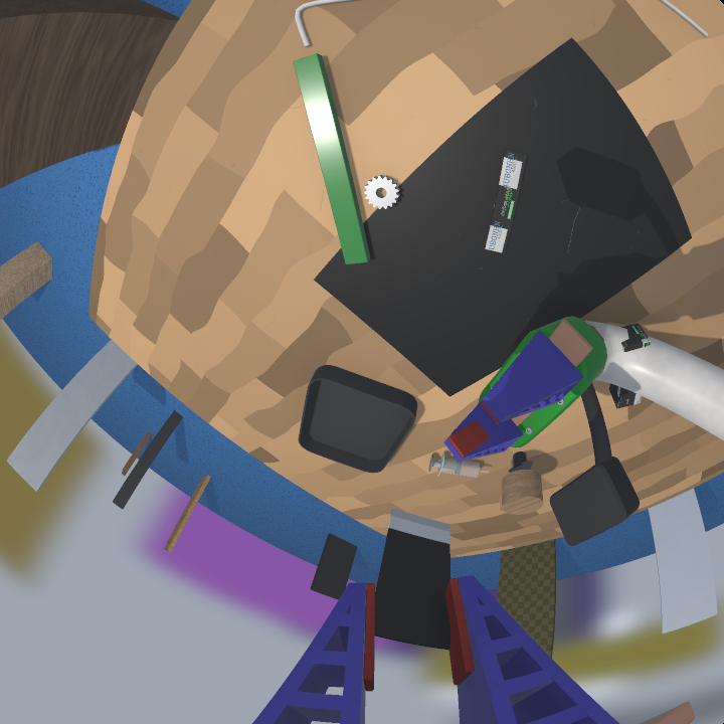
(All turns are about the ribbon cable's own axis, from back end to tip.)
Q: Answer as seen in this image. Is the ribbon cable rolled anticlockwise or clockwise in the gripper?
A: clockwise
